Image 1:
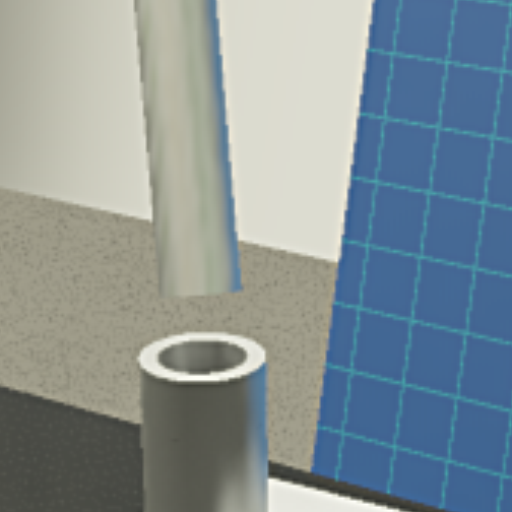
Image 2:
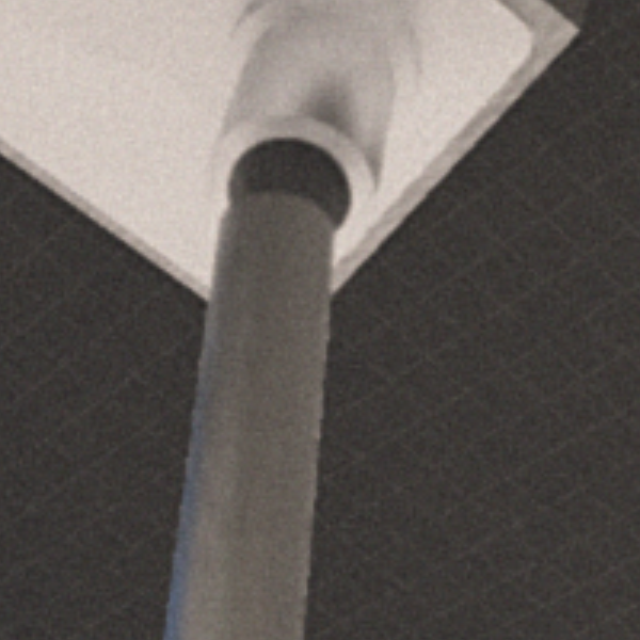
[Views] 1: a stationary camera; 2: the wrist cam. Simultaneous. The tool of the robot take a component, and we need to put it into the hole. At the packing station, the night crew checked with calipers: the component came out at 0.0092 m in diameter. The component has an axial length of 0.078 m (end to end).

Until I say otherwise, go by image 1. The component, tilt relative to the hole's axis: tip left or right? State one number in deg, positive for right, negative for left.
3
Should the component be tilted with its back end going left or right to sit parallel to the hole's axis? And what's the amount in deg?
Right, 3°
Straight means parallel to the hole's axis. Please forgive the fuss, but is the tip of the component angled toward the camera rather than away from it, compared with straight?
Yes
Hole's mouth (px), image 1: [202, 356]
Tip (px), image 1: [200, 294]
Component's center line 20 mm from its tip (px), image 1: [185, 115]
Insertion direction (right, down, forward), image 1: [0.04, 0.92, 0.38]
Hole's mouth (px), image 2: [289, 194]
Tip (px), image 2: [277, 232]
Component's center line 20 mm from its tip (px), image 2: [255, 434]
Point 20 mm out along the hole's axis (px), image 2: [256, 312]
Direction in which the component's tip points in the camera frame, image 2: [-0.01, -0.78, 0.63]
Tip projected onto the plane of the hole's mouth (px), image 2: [289, 190]
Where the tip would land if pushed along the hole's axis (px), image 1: [202, 358]
